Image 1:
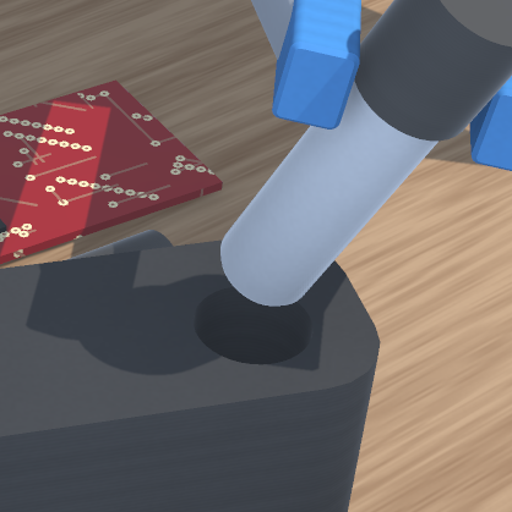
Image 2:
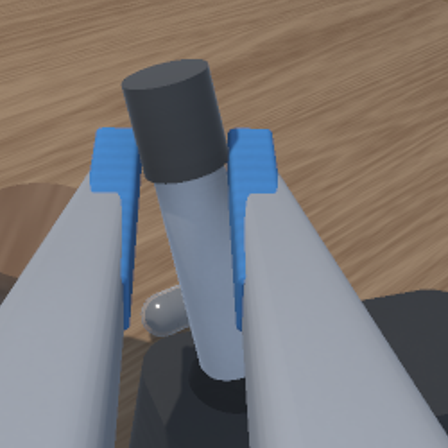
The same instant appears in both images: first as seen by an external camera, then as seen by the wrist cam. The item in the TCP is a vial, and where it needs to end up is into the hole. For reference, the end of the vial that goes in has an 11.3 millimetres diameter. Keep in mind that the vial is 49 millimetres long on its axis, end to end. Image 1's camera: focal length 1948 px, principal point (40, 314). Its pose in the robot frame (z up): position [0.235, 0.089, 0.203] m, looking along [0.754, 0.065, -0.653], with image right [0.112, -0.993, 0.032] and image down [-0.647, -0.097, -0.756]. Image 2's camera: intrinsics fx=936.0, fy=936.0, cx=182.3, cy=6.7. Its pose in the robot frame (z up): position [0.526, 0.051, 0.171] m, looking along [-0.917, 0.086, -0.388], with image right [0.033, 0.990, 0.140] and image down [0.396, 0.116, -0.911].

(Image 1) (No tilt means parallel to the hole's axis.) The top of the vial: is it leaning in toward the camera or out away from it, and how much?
In toward the camera, 12 degrees
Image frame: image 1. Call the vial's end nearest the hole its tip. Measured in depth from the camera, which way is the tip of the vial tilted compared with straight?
Away from the camera
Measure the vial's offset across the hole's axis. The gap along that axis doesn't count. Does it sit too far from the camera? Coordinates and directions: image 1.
Yes.
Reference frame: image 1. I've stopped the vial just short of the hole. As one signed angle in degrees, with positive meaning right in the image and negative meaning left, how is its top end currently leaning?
21°
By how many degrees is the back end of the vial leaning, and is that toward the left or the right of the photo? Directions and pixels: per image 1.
21°, toward the right.
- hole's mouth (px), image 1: (253, 324)
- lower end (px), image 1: (261, 268)
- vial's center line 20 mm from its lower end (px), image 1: (344, 168)
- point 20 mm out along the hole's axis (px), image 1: (271, 186)
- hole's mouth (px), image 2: (229, 380)
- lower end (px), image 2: (235, 360)
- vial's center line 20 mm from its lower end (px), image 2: (207, 248)
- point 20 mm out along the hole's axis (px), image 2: (249, 284)
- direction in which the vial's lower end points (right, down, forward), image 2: [0.23, 0.95, 0.19]
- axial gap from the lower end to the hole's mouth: 7 mm
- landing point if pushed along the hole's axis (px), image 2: (228, 391)
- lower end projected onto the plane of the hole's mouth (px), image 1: (255, 311)
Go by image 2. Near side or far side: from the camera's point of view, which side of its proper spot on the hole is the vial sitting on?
Near side
